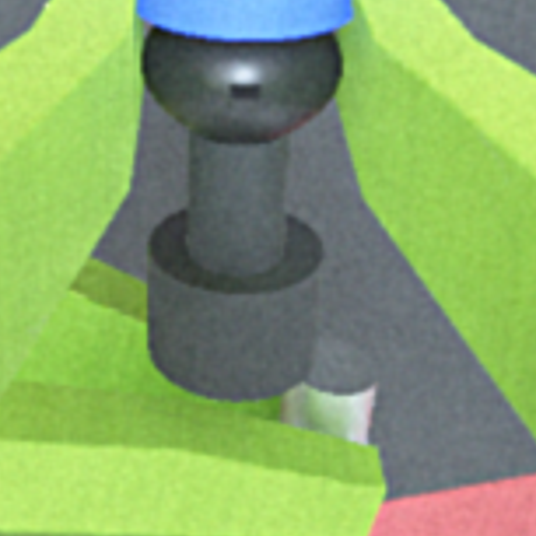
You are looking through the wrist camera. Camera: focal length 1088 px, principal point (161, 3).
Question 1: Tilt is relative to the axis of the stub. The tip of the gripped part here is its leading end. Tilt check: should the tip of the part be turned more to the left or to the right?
left

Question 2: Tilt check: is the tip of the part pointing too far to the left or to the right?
right

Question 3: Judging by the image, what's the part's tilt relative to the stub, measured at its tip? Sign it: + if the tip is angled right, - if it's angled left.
5°

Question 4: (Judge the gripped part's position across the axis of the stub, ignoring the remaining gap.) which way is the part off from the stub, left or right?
left

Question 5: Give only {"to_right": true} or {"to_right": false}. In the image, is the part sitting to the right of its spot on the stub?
{"to_right": false}
